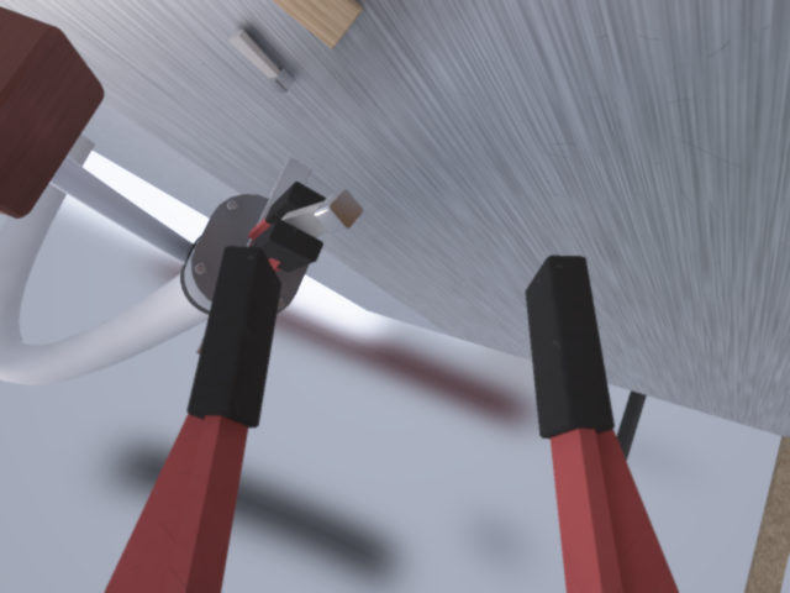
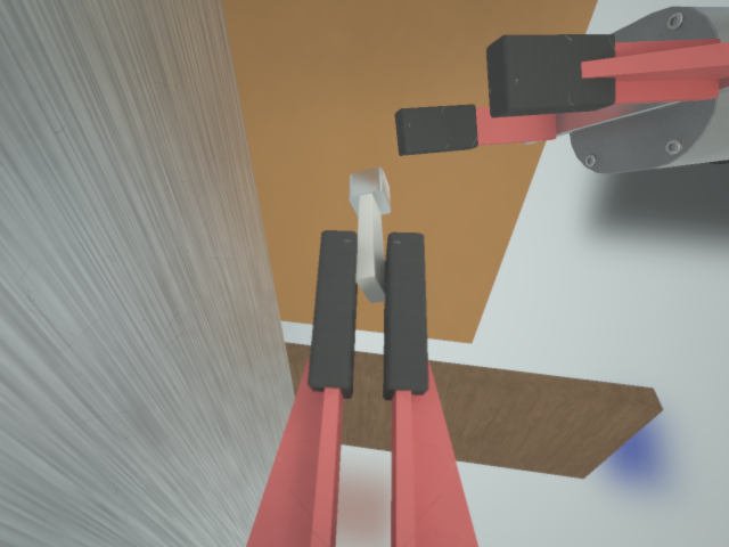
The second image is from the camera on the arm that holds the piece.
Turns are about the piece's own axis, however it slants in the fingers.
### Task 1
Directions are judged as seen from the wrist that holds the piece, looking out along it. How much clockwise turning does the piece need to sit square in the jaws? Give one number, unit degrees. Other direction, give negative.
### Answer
18.4
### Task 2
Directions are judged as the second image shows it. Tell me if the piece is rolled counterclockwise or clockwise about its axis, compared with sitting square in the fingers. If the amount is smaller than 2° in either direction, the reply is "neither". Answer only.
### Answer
Counterclockwise
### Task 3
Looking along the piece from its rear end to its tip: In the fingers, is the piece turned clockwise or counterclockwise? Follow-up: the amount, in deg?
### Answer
Counterclockwise, 18.4°
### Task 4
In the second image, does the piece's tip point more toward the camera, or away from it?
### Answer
Away
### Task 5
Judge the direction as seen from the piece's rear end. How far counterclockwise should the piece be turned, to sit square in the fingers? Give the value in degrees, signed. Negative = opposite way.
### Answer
-18.4
